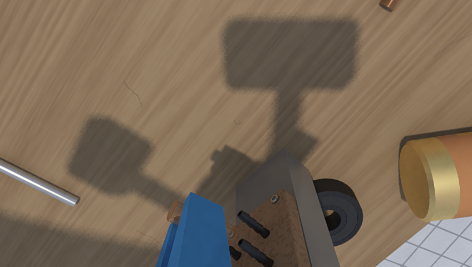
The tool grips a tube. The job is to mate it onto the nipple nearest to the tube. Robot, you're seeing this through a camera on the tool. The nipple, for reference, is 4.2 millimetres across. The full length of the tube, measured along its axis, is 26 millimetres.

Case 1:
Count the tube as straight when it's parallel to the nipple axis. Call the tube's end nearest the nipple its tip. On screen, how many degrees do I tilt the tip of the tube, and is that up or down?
12°, down

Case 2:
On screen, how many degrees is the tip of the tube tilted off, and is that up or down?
12°, up

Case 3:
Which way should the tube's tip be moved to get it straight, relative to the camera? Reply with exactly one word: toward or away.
away

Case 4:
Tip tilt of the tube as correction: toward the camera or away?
As correction, the tip should be tilted 4° away from the camera.
